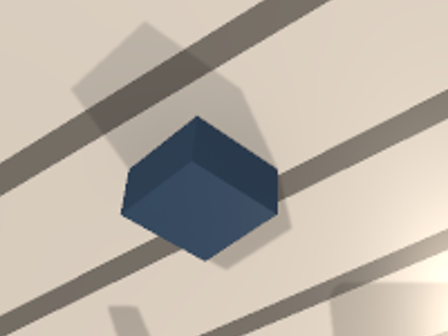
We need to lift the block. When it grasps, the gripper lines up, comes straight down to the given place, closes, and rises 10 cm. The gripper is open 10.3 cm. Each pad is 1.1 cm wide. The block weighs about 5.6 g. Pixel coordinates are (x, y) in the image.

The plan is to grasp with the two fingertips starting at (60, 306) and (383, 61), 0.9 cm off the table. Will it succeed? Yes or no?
Yes
